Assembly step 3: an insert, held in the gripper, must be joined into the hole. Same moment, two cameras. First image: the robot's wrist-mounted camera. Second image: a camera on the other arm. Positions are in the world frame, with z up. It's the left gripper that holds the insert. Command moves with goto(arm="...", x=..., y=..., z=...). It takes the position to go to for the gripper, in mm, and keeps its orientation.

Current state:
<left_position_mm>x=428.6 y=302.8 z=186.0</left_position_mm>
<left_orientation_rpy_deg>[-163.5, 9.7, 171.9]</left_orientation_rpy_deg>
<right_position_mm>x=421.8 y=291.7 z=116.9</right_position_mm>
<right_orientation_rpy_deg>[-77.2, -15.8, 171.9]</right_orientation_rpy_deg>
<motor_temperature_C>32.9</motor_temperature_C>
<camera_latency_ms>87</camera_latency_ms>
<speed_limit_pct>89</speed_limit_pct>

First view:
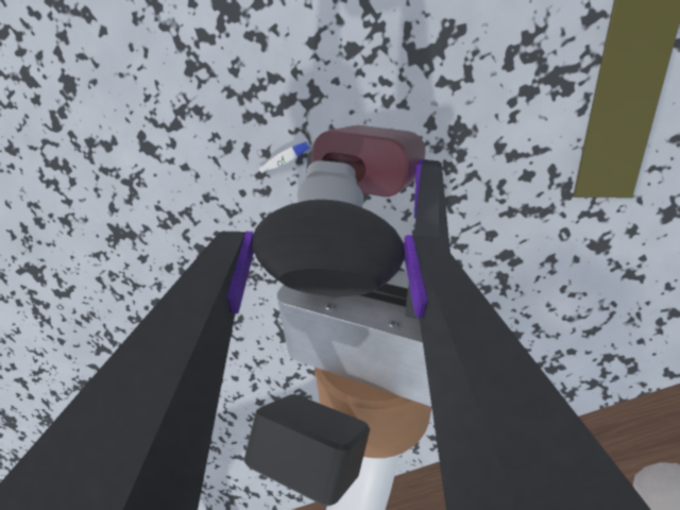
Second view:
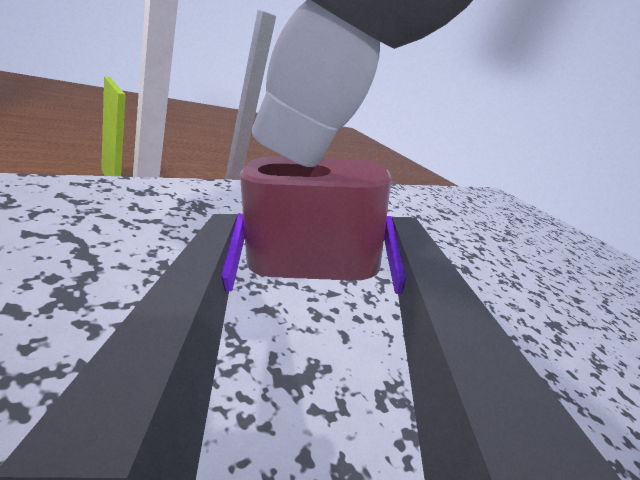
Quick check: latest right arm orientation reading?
[-77.2, -15.8, 171.9]

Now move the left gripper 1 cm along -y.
goto(arm="left", x=428.6, y=292.8, z=186.0)
